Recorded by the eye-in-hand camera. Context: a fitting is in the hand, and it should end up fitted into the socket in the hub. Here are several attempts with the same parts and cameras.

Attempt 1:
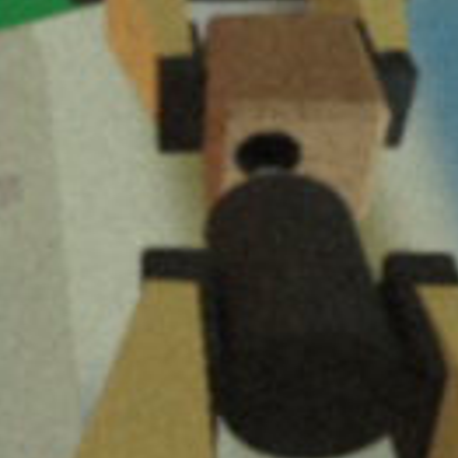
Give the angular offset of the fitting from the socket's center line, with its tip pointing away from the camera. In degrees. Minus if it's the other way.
8
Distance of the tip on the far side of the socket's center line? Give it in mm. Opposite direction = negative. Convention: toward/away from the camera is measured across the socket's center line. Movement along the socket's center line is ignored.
-3.8
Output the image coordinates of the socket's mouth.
(268, 155)

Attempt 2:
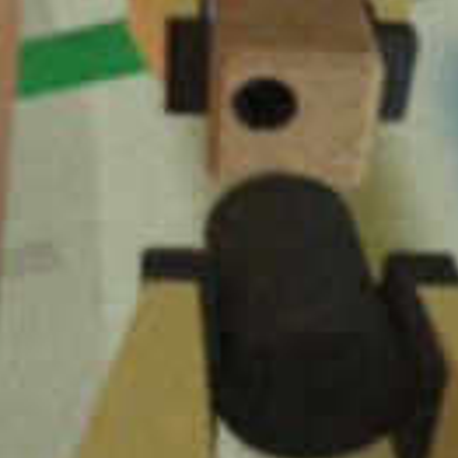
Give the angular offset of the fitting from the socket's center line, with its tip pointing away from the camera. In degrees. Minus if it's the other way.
2
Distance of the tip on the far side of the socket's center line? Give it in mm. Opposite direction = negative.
2.6
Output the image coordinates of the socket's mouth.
(264, 104)
